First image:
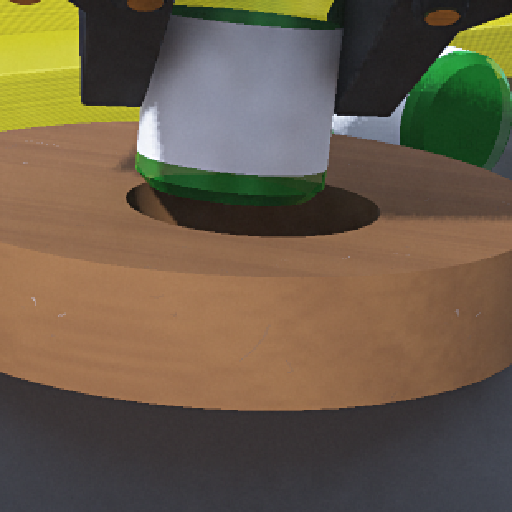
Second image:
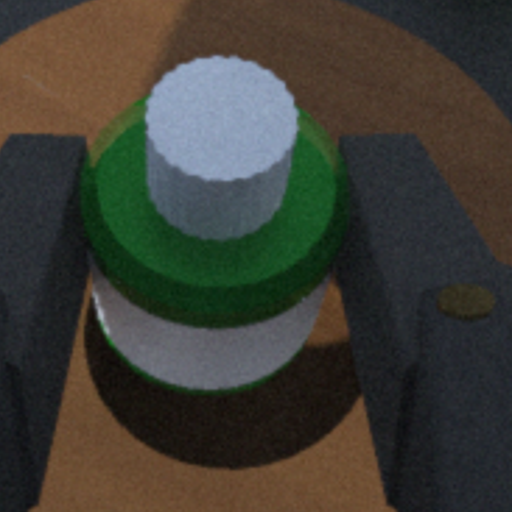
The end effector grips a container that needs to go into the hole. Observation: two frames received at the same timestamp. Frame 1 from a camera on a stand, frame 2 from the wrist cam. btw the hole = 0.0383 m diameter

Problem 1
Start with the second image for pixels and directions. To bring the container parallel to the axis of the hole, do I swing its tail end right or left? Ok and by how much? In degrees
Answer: Left, 3°
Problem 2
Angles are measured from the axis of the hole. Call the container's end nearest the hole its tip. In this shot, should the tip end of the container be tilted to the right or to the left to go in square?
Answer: It should be tilted to the right.
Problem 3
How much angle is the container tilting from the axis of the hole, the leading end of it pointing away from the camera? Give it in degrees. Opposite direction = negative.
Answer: -3
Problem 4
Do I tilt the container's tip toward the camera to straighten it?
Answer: No.
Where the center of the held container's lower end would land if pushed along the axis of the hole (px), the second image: (206, 301)
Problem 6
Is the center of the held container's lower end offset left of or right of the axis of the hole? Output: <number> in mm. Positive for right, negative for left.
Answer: -2.9
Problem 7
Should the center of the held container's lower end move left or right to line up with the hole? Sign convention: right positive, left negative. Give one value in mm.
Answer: +2.9
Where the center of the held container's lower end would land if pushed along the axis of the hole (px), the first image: (228, 196)
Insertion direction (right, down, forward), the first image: [-0.06, 0.93, 0.36]
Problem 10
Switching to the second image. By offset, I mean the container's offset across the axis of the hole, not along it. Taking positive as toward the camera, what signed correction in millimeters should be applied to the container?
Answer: +4.3 mm
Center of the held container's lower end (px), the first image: (229, 189)
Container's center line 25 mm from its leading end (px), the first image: (245, 21)
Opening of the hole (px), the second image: (230, 330)
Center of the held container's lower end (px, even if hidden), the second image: (206, 299)
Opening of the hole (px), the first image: (253, 203)
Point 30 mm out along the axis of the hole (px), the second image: (230, 242)
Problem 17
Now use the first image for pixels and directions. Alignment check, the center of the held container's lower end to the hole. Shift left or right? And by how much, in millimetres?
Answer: Right, 3.7 mm
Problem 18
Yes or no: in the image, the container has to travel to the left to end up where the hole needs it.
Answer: No
